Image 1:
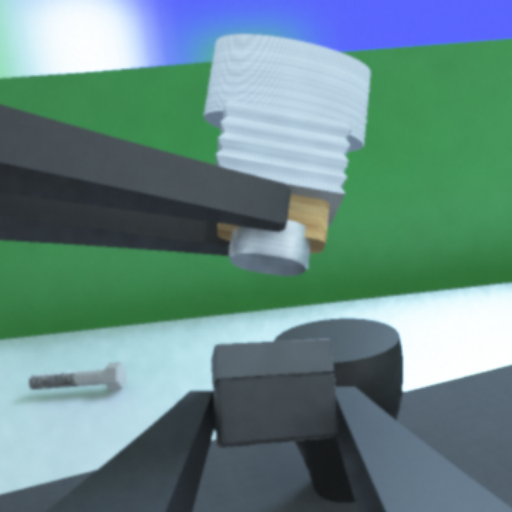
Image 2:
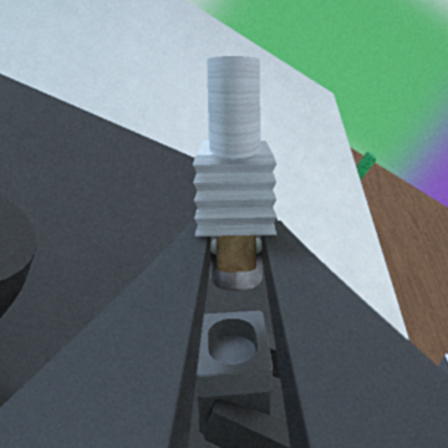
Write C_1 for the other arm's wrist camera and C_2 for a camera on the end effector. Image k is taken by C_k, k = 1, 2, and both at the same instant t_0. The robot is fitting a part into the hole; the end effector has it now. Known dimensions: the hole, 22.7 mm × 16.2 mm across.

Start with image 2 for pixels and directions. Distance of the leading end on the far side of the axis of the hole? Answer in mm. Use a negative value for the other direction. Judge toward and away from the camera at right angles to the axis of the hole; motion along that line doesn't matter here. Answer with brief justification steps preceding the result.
Image 2: leading end at (236,277), hole at (232,339)
Image 1: leading end at (268,264), hole at (268,349)
Let g be the gap along the axis, d the offset away from image 2's camera, and s the offset to the right in image 2
s ≈ 1.5 mm
In image 2 it looks 19.0 mm out along the axis: 0.76 g + 0.65 d = 19.0
In image 1 it looks 1.8 mm across the axis (right is positive): 1.0 d + 0.1 s = 1.8
Solving: g = 23.6 mm, d = 1.6 mm
Answer: 1.6
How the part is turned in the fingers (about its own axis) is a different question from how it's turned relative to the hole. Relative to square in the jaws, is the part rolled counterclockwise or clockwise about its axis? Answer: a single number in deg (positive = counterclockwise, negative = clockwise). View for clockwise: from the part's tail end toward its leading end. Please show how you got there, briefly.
Across its leading end, its midline runs from (212,277) to (260,276)
Square in the fingers, that would run from (212,277) to (260,276)
So it's rolled about 0°
Answer: 0
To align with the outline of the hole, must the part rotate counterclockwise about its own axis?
yes
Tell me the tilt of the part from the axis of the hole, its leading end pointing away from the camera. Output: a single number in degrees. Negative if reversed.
-11
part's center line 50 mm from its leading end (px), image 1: (288,106)
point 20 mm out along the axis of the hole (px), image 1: (262,278)
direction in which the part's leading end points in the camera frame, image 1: [-0.10, 0.97, -0.22]
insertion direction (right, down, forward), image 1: [0.09, 0.98, -0.18]
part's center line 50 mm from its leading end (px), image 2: (234,117)
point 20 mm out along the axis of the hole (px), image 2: (231,289)
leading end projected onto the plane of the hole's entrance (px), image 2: (237,336)
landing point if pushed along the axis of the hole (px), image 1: (274,347)
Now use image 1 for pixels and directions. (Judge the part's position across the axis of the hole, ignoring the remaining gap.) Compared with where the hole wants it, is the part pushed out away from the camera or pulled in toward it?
Pulled in
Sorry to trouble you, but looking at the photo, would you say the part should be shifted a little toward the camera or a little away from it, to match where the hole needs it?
away
